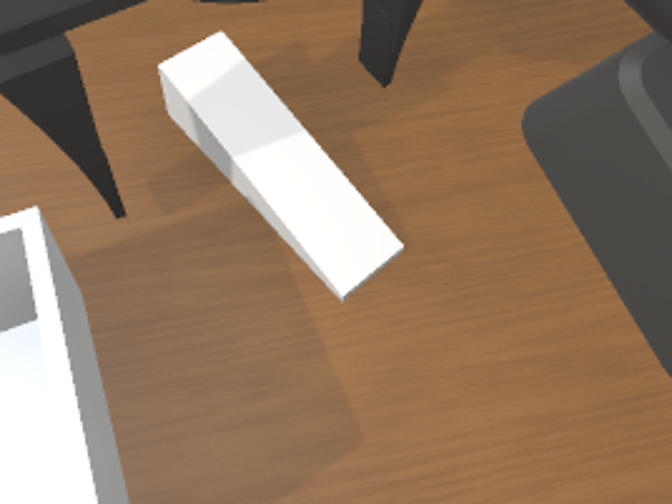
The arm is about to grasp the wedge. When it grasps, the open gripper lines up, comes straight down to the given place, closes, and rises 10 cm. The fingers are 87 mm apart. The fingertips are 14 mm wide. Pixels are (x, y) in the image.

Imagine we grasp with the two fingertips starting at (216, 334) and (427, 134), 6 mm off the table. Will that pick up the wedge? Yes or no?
Yes
